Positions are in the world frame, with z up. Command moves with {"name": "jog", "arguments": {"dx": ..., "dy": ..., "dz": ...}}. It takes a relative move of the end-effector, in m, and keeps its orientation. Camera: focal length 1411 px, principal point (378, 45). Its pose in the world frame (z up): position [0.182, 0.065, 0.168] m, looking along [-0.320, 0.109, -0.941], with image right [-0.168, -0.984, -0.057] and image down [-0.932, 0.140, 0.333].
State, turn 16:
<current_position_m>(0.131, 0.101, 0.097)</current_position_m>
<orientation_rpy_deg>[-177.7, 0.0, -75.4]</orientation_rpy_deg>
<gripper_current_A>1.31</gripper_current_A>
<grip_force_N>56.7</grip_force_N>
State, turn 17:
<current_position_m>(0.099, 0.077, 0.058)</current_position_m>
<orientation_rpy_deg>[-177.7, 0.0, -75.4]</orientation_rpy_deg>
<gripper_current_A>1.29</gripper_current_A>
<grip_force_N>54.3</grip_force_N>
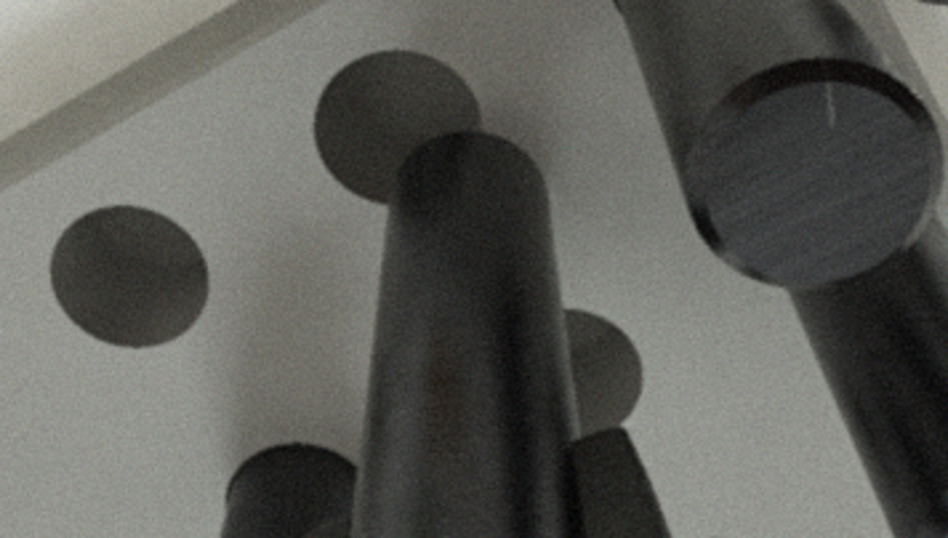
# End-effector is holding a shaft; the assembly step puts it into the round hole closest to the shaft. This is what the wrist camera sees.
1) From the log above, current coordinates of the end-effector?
(0.099, 0.077, 0.058)
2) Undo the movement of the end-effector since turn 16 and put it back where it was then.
{"name": "jog", "arguments": {"dx": 0.032, "dy": 0.024, "dz": 0.039}}
